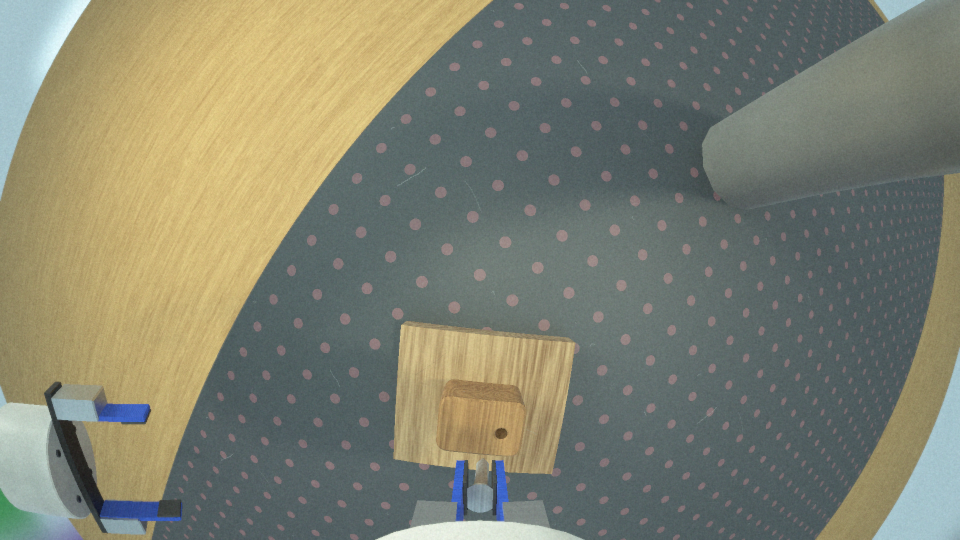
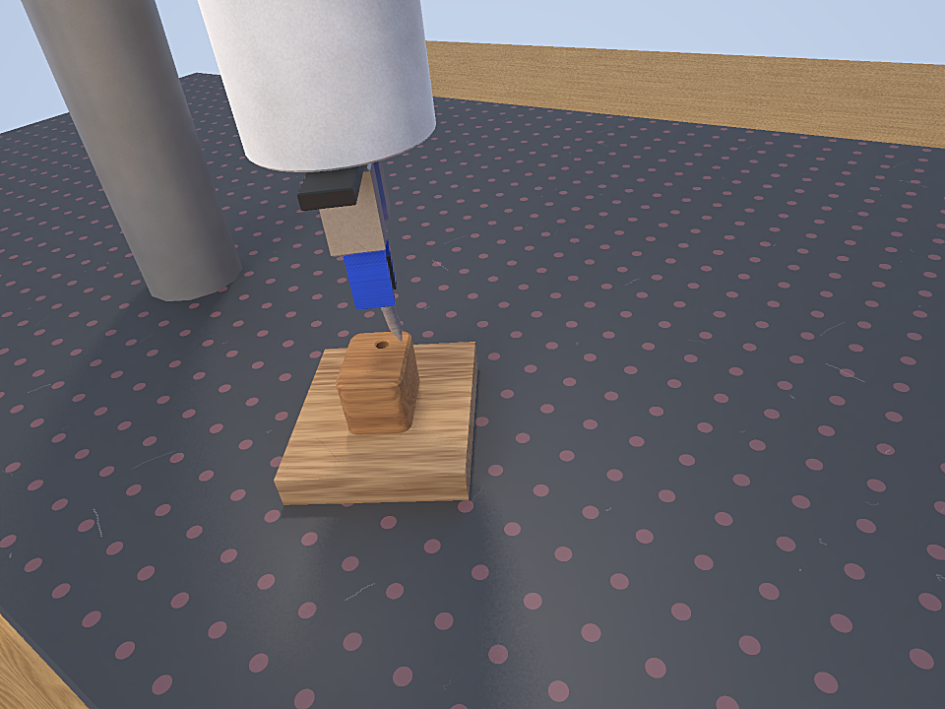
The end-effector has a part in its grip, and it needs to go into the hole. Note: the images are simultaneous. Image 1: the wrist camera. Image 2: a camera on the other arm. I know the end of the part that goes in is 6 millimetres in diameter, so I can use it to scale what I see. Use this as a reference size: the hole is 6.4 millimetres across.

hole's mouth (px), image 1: [501, 434]
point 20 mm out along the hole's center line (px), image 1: [503, 453]

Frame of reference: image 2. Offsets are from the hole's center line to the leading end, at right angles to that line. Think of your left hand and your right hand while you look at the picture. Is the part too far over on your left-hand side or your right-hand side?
It's too far over on the right-hand side.

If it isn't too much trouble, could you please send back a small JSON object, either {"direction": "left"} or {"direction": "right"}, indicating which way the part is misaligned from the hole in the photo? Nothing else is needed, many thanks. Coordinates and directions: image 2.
{"direction": "right"}

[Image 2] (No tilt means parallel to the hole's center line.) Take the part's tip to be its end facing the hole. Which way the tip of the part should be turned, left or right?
It should be turned to the left.
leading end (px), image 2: [401, 341]
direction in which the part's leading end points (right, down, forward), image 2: [0.23, 0.75, 0.61]
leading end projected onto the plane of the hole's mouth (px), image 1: [483, 452]
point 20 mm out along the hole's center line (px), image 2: [374, 309]
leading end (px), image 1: [483, 458]
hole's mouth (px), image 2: [382, 343]
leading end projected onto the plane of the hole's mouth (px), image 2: [403, 352]

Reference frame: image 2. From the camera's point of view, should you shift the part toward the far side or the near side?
The far side

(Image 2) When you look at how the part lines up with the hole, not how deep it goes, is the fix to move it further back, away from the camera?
Yes
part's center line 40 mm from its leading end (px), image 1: [480, 494]
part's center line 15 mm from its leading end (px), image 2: [391, 316]

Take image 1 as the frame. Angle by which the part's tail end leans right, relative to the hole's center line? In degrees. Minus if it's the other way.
-2

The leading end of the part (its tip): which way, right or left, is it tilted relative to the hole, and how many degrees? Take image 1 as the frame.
Right, 2°

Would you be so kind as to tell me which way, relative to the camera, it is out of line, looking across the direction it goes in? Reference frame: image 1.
Away from the camera

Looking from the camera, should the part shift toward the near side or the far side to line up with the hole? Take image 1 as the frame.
Near side
